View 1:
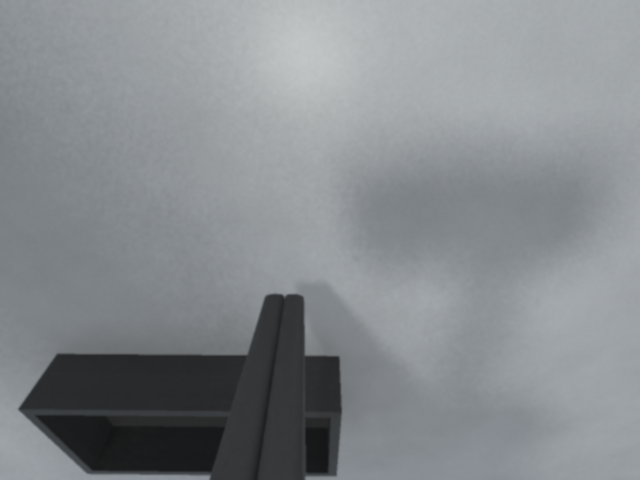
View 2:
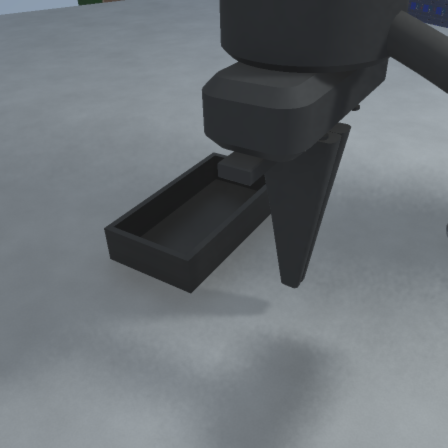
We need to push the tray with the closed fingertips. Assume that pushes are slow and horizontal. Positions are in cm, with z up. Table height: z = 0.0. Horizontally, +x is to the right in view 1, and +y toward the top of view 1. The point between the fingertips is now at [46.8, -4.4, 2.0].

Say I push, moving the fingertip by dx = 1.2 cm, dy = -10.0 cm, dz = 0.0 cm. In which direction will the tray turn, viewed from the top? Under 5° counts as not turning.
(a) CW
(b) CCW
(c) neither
a

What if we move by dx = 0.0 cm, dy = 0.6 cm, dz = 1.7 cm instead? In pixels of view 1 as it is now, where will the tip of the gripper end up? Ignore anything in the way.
[277, 338]

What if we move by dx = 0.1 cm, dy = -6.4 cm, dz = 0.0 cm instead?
[297, 413]

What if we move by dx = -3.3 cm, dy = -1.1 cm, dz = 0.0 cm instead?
[177, 326]
